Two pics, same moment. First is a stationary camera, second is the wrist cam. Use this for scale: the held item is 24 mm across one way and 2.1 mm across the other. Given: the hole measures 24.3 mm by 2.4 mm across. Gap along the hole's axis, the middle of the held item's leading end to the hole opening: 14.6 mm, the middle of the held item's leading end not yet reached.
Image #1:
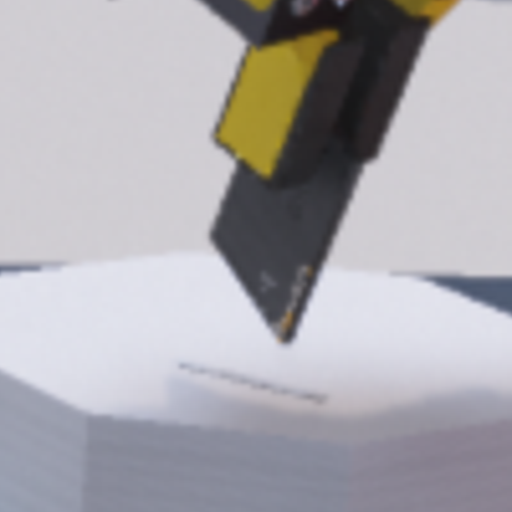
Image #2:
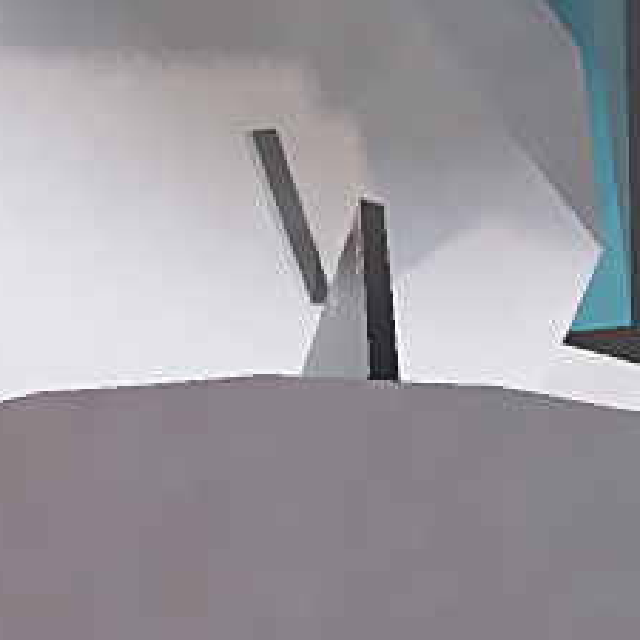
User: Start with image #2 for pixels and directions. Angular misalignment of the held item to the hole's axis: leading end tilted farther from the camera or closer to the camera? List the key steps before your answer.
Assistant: If it were straight, the held item would be seen about 49° from end-on
It's seen about 26° from end-on
Its tail end leans 49 - 26 = 23° closer to the camera, so its leading end points farther from the camera
Answer: Farther

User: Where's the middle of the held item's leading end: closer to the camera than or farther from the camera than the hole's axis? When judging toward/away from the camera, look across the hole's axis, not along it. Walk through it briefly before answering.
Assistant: Image #2: leading end at (330, 321), hole at (294, 226)
Image #1: leading end at (249, 291), hole at (248, 380)
Let g be the gap along the axis, d the offset away from image #2's camera, and s the offset to the right in image #2
s ≈ 4.4 mm
In image #2 it looks 7.9 mm out along the axis: 0.71 g + 0.7 d - 0.02 s = 7.9
In image #1 it looks 12.4 mm out along the axis: 0.96 g + 0.21 d - 0.2 s = 12.4
Solving: g = 14.6 mm, d = -3.4 mm
Answer: Closer

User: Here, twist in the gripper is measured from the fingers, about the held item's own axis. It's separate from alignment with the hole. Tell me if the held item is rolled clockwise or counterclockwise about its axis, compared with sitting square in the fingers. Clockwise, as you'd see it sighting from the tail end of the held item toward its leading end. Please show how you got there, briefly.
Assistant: Across its leading end, its midline runs from (319, 318) to (342, 324)
Square in the fingers, that would run from (319, 321) to (342, 321)
So it's rolled about 19° clockwise
Answer: Clockwise

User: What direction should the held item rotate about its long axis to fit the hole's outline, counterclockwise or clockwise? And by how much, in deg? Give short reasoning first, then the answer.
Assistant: Across its leading end, its midline runs from (319, 318) to (342, 324)
Matched to the hole, that would run from (319, 323) to (342, 319)
So it's rolled about 29° clockwise
Answer: Counterclockwise, 29 degrees

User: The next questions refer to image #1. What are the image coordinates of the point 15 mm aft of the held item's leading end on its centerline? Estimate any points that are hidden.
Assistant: (282, 206)

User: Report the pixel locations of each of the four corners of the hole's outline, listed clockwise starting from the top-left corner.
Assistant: (171, 363), (180, 360), (327, 396), (318, 400)

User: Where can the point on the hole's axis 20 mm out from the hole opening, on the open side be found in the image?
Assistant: (259, 243)

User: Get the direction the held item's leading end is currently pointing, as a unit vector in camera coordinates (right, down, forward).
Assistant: [-0.30, 0.82, 0.49]

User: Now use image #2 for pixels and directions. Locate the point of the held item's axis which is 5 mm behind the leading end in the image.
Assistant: (330, 347)

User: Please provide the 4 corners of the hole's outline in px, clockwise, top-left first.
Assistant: (249, 135), (274, 132), (334, 307), (311, 309)

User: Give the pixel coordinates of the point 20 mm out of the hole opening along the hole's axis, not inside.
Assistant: (273, 387)

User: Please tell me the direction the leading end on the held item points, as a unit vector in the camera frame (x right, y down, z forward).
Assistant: [-0.04, -0.26, 0.97]

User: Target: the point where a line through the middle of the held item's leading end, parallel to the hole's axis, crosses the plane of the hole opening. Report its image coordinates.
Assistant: (341, 207)

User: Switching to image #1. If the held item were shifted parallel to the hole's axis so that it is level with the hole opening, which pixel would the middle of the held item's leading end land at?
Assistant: (241, 390)

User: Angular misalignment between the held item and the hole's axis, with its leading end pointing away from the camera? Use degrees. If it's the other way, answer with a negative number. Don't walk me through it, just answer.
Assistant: 19

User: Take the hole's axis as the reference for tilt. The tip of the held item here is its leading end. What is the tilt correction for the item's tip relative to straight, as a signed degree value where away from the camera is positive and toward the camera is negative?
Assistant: -19°
